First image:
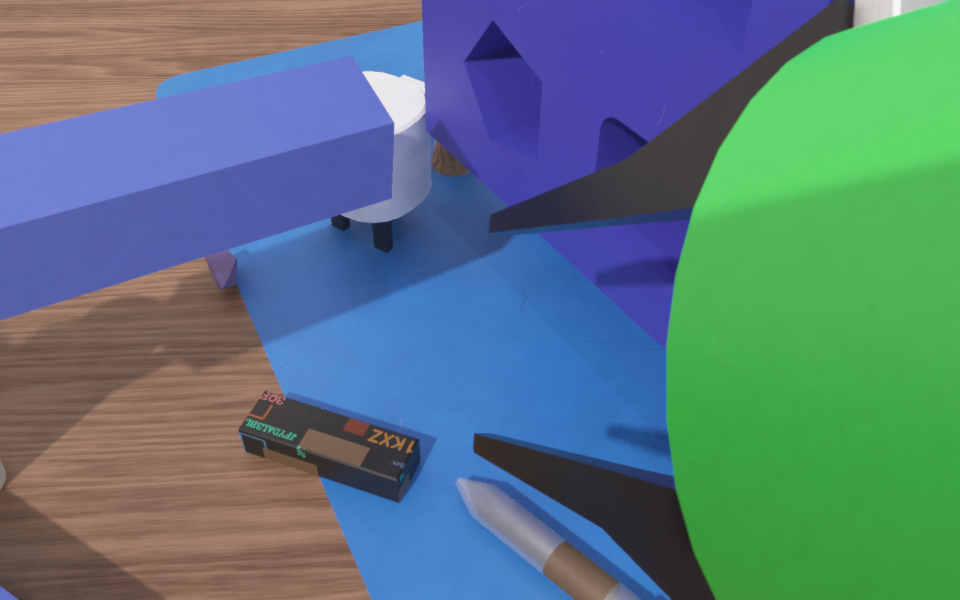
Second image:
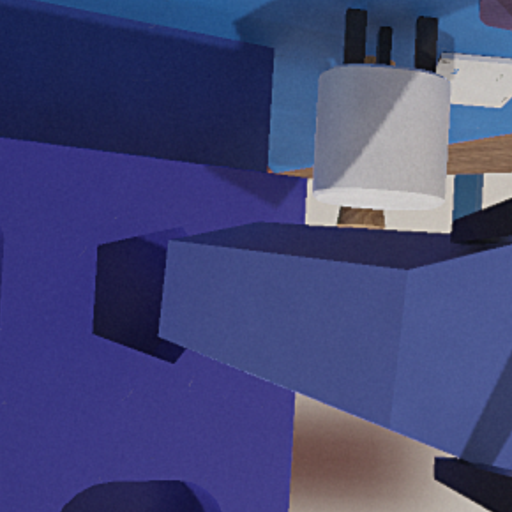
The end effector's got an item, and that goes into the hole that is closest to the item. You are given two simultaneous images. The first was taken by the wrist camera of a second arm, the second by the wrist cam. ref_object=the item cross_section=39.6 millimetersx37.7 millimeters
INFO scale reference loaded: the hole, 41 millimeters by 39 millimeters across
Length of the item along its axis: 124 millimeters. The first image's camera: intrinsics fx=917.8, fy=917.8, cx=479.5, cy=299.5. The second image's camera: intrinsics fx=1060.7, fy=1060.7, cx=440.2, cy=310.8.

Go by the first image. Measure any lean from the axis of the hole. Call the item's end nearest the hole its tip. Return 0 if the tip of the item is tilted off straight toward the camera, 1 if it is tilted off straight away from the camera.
1
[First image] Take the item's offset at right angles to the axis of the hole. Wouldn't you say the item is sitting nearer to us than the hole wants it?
No
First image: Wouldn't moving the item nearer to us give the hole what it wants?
Yes
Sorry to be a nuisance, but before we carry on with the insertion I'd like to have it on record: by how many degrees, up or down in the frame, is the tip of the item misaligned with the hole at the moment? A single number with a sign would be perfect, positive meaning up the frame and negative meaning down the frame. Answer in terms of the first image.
-4°
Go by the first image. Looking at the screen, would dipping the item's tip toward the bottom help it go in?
No
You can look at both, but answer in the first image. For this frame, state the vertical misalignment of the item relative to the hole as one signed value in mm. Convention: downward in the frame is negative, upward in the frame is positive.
+3.8 mm
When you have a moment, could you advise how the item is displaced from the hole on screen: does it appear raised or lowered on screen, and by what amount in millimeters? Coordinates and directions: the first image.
Raised, 3.8 mm
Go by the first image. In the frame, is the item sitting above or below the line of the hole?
Above
